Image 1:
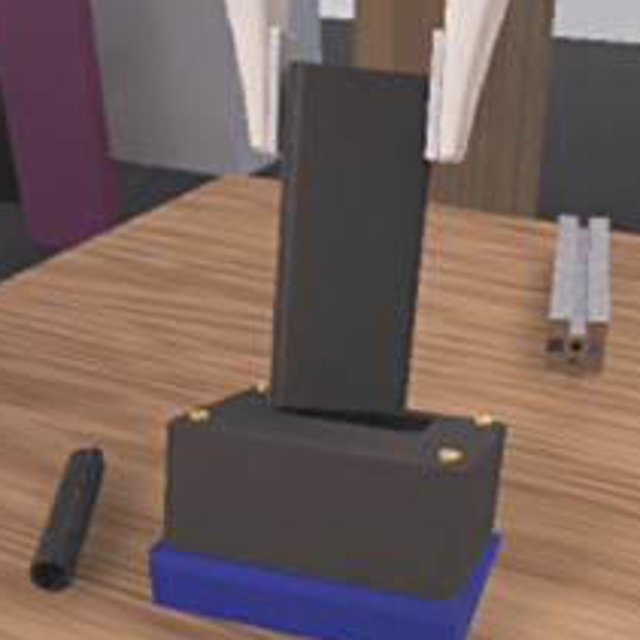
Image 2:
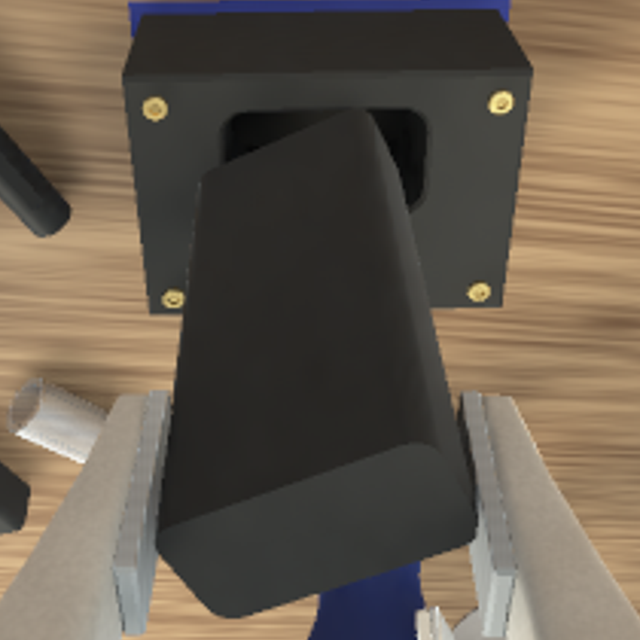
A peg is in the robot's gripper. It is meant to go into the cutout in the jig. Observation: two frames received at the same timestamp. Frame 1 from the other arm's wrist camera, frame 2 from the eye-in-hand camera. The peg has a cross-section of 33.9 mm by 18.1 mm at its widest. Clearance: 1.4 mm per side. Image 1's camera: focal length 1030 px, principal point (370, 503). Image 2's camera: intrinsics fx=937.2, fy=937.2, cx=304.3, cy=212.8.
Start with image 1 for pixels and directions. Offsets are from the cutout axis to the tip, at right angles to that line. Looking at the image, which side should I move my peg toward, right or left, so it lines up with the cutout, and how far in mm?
Right, 5 mm
